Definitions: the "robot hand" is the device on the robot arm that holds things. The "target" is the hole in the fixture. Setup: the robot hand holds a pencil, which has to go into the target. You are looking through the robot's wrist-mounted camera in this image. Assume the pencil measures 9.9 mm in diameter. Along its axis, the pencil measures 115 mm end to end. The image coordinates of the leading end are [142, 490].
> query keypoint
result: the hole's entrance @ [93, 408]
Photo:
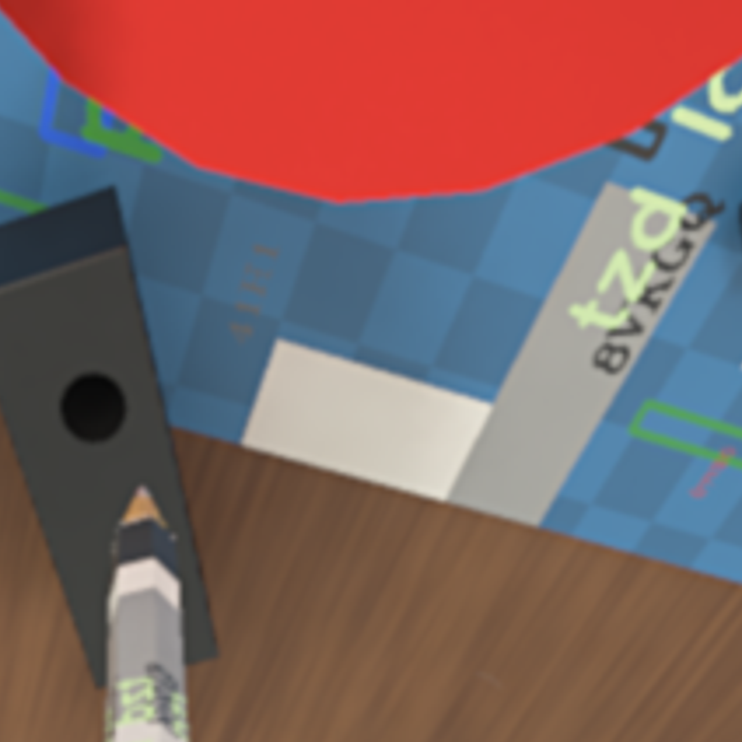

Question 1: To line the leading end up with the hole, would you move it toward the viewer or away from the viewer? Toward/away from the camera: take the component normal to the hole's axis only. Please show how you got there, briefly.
Leading end at [142, 490], hole at [93, 408]
Gap along the axis ≈ 22.7 mm
Pushed straight in, it lands at [134, 432]
Its miss has a component of 29.1 px away from the viewer
Scale that way ≈ 5.97 px/mm
Offset = 29.1 / 5.97 = 4.9 mm
Final answer: toward

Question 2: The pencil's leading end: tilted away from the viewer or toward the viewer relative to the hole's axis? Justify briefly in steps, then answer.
If it were straight, the pencil would be seen about 25° from end-on
It's seen about 23° from end-on
Its tail end leans 25 - 23 = 2° toward the viewer, so its leading end points away from the viewer
Final answer: away

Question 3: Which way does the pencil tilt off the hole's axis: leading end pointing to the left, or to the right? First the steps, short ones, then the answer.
Leading end at [142, 490]
50 mm back along its center line: [144, 653]
If it were straight, that would be at [166, 664]
The difference has a component of 20.1 px to the left
At about 7.62 px/mm, that's 20.1 / 7.62 = 2.6 mm
Its tail end leans asin(2.6 / 50) = 3° that way, so its leading end points to the right
Final answer: right
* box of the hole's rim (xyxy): [59, 372, 126, 443]
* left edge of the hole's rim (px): [60, 413]
